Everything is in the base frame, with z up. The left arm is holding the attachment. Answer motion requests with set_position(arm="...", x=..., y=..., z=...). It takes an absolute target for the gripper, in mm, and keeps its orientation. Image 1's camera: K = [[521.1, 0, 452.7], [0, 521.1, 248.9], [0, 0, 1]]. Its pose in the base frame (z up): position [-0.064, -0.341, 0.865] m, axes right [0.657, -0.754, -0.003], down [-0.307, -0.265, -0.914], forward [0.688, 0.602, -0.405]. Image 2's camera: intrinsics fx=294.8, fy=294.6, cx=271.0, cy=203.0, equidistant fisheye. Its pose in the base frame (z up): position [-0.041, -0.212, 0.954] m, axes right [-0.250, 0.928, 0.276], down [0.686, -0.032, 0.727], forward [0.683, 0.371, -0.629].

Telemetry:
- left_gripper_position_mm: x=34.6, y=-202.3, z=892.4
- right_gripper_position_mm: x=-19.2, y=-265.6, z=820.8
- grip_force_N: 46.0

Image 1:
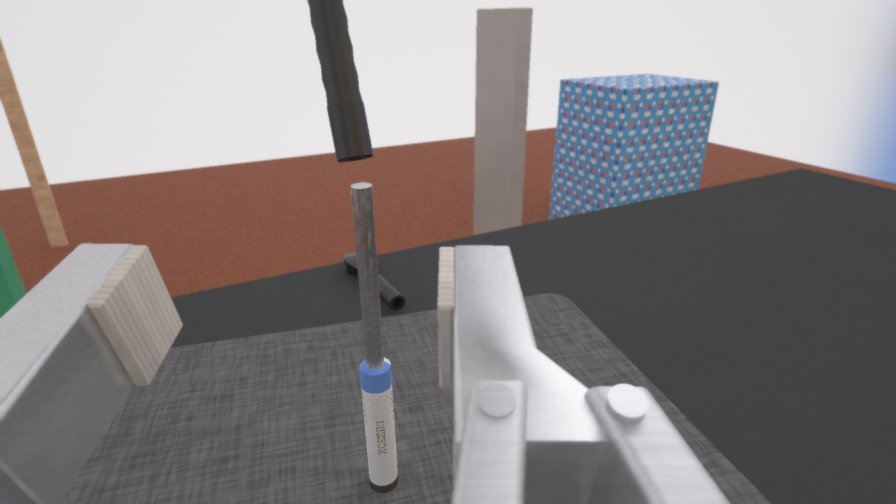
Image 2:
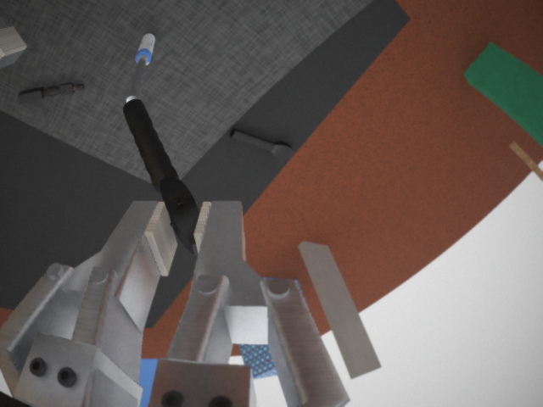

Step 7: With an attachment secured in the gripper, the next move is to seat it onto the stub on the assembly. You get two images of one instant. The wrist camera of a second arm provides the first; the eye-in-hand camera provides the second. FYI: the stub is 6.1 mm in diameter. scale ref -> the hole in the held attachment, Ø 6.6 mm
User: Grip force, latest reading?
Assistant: 46.0 N
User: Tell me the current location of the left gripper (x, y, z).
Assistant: x=34.6, y=-202.3, z=892.4
